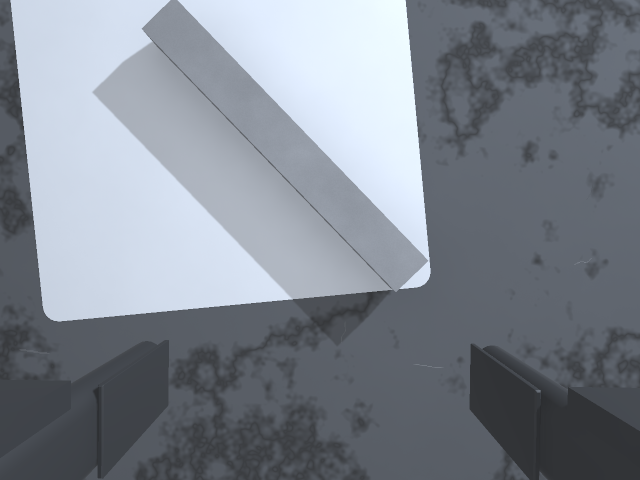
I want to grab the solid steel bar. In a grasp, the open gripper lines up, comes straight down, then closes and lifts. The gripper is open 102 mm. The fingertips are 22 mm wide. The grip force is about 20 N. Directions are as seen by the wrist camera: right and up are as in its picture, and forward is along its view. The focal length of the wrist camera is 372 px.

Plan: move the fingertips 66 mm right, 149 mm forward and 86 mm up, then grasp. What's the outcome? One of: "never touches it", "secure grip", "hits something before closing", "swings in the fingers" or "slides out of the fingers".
hits something before closing

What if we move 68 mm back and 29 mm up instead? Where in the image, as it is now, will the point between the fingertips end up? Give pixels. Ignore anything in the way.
(318, 346)

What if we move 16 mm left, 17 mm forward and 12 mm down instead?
(276, 389)

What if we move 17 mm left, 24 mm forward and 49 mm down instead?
(276, 474)

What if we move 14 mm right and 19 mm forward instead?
(353, 356)

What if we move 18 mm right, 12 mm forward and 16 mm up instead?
(368, 319)

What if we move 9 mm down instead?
(319, 399)

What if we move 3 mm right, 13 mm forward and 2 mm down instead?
(326, 366)

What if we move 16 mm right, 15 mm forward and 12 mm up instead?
(360, 328)
